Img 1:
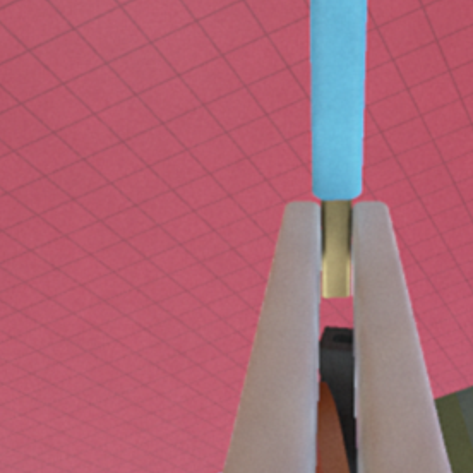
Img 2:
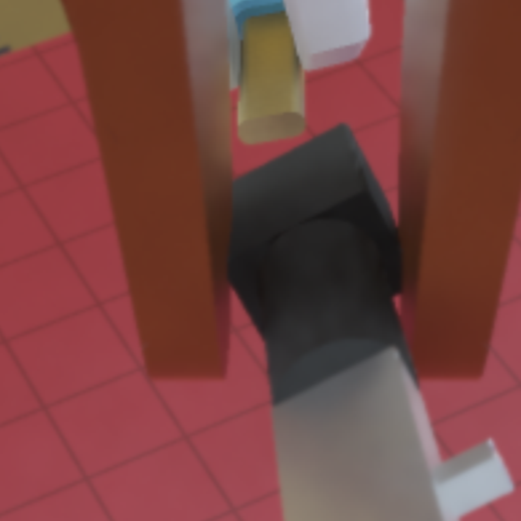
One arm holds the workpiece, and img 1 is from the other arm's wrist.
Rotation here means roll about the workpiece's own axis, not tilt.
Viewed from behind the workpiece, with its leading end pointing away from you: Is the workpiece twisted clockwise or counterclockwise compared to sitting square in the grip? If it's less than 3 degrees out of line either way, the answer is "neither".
counterclockwise
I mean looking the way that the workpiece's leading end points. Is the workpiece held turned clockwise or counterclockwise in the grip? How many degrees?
27 degrees counterclockwise
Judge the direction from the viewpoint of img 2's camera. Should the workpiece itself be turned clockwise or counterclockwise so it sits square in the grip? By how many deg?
27 degrees clockwise
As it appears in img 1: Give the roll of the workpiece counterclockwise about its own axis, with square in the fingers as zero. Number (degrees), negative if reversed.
-27
